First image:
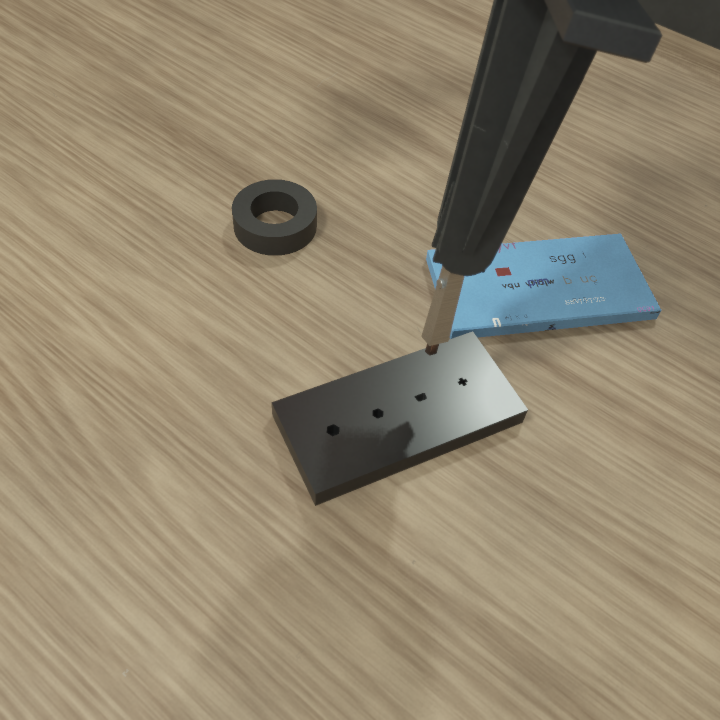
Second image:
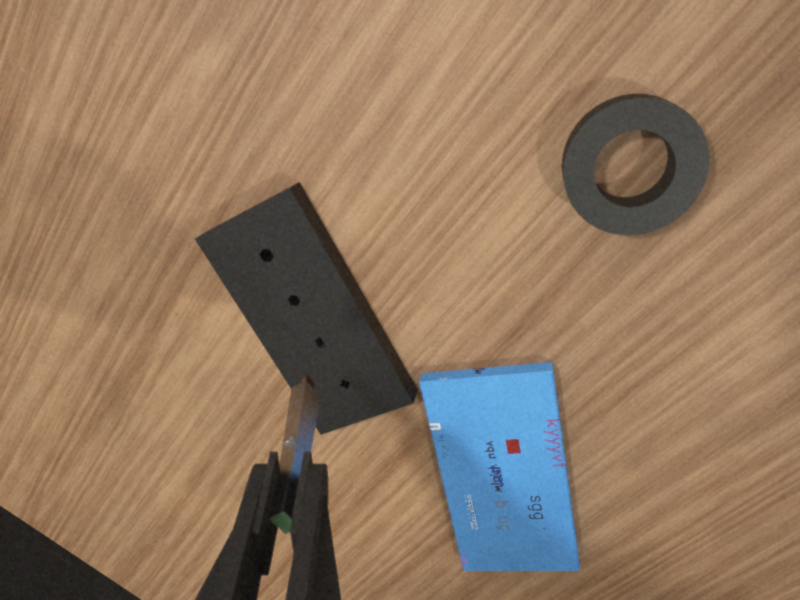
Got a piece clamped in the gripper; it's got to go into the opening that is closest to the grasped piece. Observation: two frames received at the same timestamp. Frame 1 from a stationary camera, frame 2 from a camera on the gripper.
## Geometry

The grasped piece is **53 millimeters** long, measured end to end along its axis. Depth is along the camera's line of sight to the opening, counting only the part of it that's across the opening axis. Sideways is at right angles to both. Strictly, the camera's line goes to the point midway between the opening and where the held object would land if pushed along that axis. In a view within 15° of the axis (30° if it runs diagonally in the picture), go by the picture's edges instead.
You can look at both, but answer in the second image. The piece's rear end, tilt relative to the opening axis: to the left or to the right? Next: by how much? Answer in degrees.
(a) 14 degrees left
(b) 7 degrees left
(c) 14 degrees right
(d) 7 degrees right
c

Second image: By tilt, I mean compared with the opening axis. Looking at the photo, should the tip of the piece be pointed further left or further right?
It should be pointed further right.

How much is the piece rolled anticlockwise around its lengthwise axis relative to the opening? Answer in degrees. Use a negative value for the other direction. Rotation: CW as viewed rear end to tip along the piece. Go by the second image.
2
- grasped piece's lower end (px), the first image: (431, 352)
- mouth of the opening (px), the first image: (421, 397)
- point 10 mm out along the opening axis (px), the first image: (424, 381)
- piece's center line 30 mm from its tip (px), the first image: (450, 279)
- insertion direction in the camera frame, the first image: [-0.05, 0.60, 0.80]
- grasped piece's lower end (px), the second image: (308, 380)
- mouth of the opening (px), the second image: (320, 343)
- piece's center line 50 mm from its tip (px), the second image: (286, 511)
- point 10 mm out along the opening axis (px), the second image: (310, 357)
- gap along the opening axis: 22.1 mm
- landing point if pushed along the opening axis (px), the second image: (330, 346)
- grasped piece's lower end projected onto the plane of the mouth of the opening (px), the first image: (423, 389)
